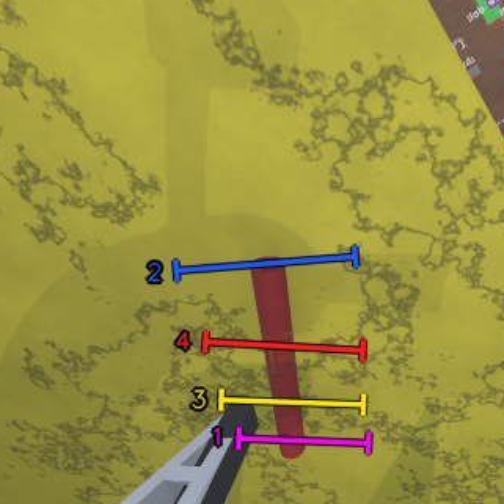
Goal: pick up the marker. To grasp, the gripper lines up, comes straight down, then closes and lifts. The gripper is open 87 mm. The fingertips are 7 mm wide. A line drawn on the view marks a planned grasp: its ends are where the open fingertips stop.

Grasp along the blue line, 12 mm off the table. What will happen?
It slips out of the fingers as they lift.
